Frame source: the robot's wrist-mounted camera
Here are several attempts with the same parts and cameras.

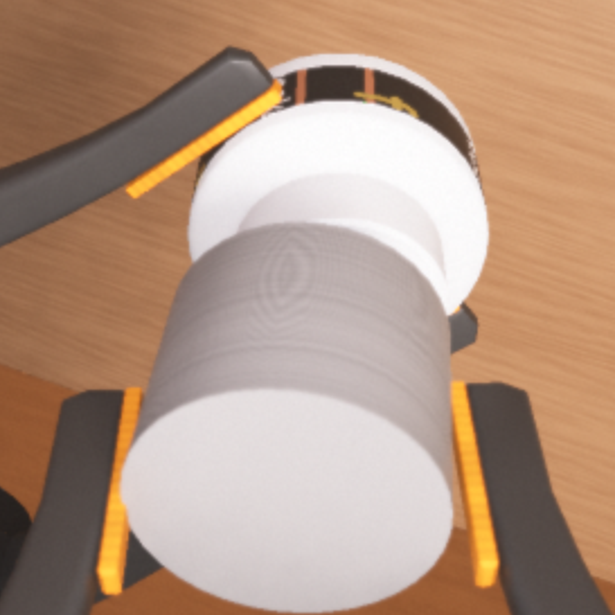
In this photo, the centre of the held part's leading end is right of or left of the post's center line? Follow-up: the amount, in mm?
3.7 mm left
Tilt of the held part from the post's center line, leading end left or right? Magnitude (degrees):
4 deg right
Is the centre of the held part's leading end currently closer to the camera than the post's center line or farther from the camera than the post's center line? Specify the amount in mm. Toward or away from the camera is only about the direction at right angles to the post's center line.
3.2 mm closer
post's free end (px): [337, 312]

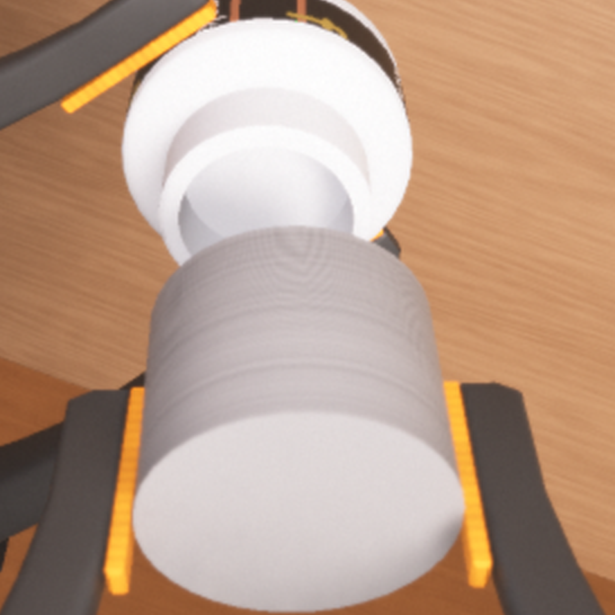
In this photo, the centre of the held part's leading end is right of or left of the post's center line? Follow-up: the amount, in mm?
3.4 mm right
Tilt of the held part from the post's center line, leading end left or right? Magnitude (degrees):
1 deg left
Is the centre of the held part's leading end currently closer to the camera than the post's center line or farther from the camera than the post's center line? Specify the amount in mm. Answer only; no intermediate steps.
2.6 mm farther
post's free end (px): [266, 222]

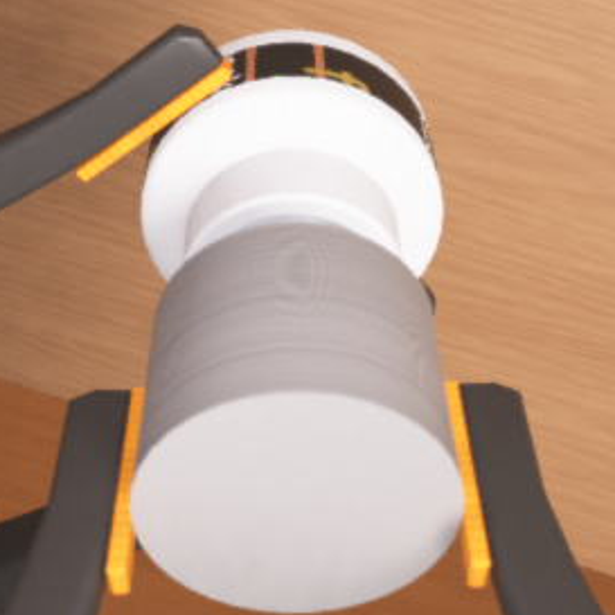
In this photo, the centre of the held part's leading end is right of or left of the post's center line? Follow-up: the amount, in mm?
0.0 mm
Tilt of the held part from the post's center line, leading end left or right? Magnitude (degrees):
0 deg
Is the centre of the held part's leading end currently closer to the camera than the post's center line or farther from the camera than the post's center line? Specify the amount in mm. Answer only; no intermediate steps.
0.0 mm
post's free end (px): [293, 289]

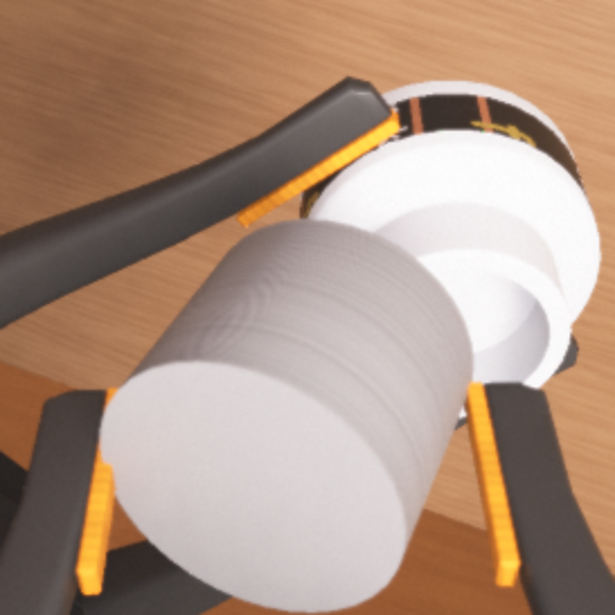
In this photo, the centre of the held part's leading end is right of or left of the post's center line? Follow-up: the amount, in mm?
16.3 mm left
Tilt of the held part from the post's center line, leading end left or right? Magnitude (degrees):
20 deg right
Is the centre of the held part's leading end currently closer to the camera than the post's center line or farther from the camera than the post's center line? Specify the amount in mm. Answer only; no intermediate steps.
8.2 mm closer
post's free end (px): [458, 341]

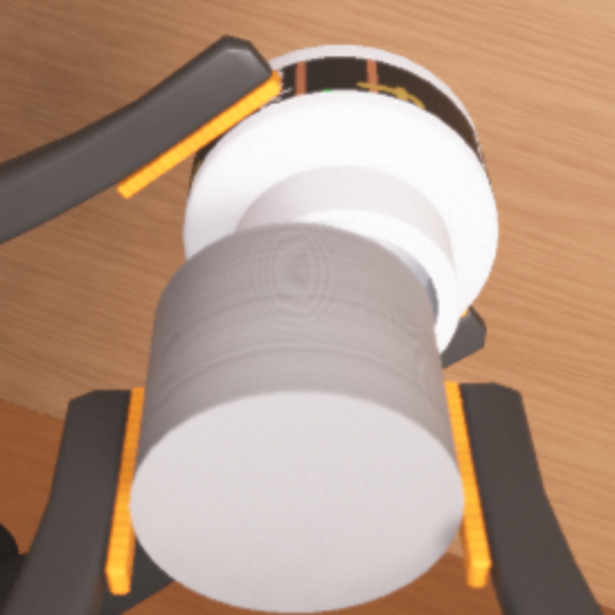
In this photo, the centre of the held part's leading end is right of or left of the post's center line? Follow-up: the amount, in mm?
6.5 mm left
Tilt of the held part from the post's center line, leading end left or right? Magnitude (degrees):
1 deg left
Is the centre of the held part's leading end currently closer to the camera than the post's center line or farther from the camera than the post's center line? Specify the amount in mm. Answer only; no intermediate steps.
1.9 mm farther
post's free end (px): [342, 312]

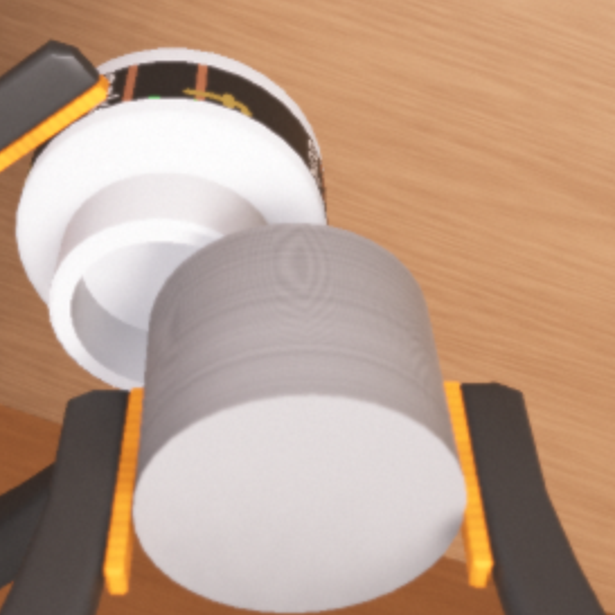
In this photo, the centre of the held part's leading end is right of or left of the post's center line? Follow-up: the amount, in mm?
16.6 mm right
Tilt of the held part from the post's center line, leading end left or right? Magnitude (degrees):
1 deg left
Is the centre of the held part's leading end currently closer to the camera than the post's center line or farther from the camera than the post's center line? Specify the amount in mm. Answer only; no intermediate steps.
1.5 mm closer
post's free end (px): [165, 317]

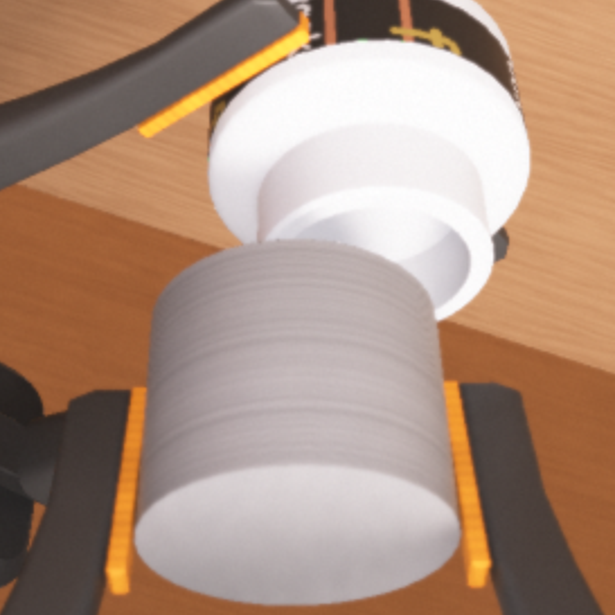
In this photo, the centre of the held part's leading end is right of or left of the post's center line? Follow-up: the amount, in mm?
11.0 mm left
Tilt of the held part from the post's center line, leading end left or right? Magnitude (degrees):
0 deg
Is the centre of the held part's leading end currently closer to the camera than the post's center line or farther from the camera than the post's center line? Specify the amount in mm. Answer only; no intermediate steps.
2.0 mm farther
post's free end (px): [375, 270]

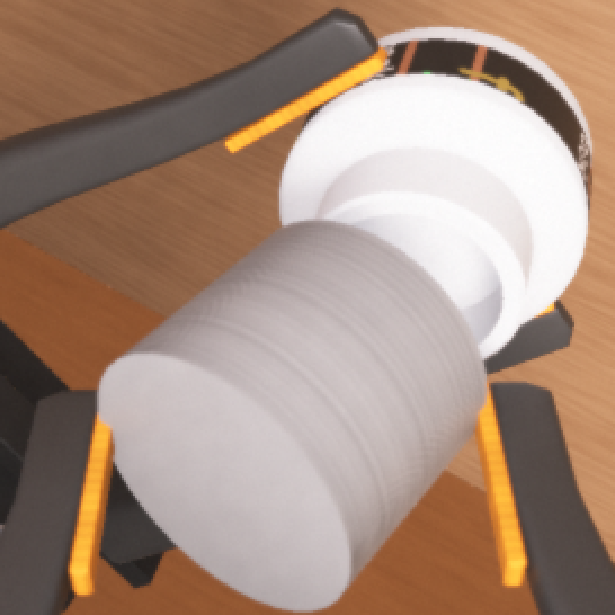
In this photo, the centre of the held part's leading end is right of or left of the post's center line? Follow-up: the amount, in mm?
3.9 mm left
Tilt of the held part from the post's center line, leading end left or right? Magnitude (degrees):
21 deg right
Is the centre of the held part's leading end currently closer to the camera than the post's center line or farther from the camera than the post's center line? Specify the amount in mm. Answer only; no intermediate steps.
2.3 mm farther
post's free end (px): [408, 291]
